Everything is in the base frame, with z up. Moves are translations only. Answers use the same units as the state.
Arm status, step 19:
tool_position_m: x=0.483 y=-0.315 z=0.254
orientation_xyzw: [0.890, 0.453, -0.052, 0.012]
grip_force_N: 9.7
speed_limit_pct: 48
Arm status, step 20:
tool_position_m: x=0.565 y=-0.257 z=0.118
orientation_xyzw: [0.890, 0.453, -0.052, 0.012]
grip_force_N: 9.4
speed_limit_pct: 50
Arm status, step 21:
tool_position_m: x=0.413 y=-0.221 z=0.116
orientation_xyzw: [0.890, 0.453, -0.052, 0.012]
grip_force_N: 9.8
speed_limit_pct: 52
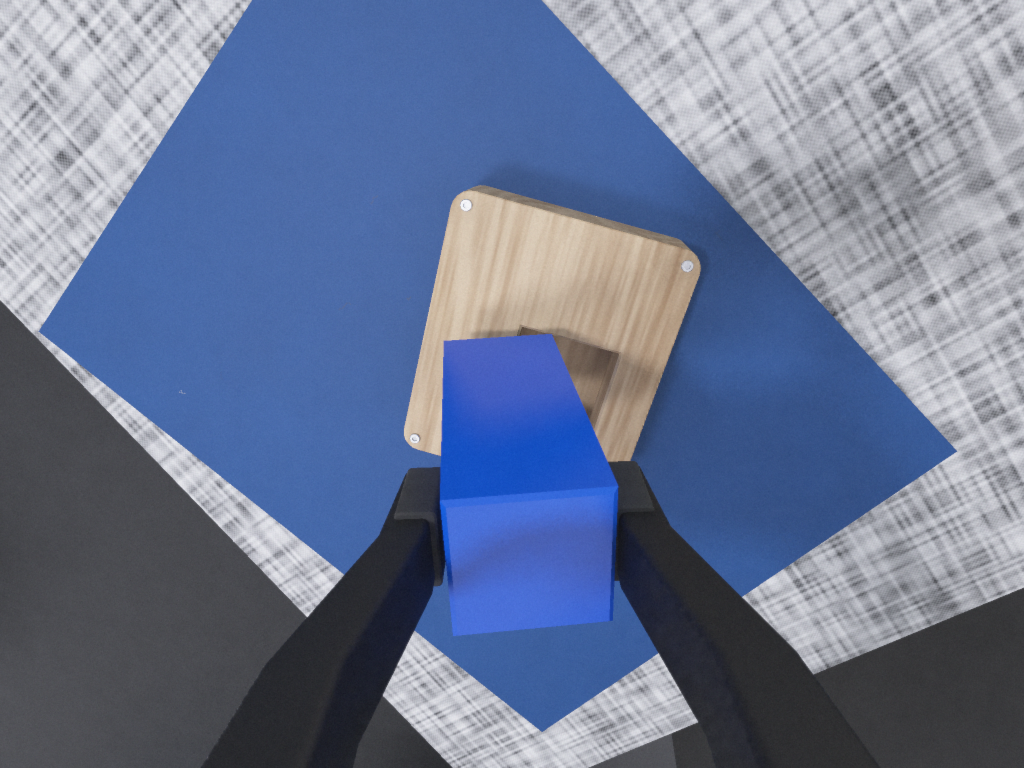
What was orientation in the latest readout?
[0.890, 0.453, -0.052, 0.012]
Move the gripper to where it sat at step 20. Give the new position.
x=0.565 y=-0.257 z=0.118
